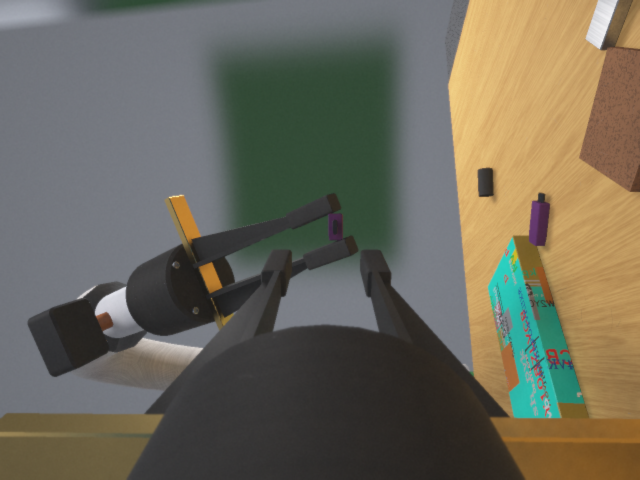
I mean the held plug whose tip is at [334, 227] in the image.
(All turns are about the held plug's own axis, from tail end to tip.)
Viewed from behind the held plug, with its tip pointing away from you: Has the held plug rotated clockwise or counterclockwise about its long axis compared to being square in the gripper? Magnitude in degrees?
21 deg counterclockwise

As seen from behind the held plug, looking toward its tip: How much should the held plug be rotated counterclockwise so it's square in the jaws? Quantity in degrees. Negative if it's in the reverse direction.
-21

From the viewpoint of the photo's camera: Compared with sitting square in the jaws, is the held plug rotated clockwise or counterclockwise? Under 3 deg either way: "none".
Clockwise

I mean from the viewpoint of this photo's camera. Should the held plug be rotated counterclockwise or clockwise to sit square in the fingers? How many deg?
21 deg counterclockwise
